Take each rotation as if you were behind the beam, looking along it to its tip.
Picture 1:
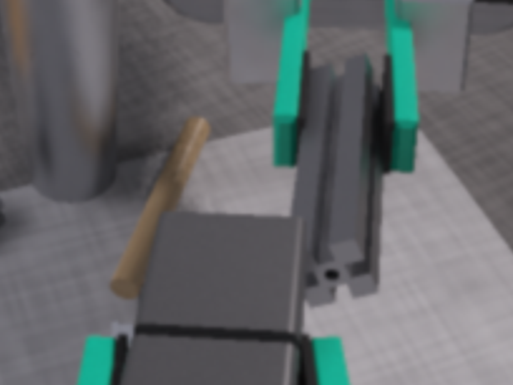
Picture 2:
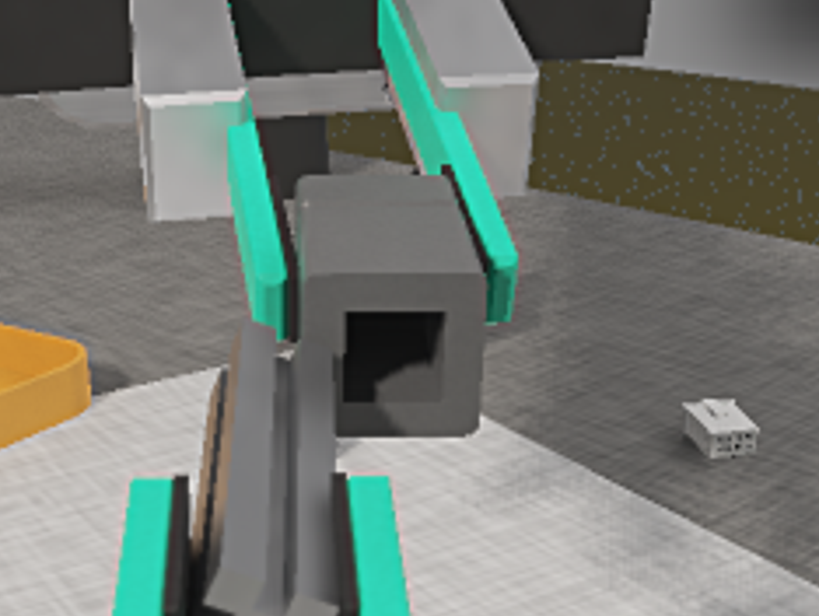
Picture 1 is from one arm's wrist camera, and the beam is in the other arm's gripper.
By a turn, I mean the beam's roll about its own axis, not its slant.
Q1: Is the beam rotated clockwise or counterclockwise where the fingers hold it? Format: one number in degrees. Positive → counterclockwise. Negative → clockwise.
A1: -22
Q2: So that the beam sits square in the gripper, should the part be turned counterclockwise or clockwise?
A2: counterclockwise
